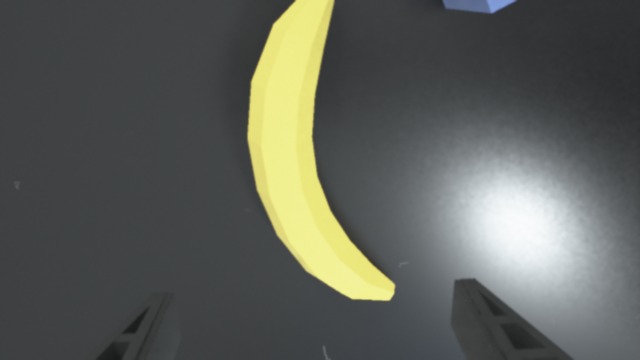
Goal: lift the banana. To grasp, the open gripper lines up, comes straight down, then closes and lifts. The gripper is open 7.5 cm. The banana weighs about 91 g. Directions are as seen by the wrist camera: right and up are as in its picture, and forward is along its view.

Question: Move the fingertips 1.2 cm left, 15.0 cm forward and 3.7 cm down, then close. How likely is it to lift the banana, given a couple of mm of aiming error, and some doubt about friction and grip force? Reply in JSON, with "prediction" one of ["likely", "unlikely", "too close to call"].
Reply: {"prediction": "unlikely"}
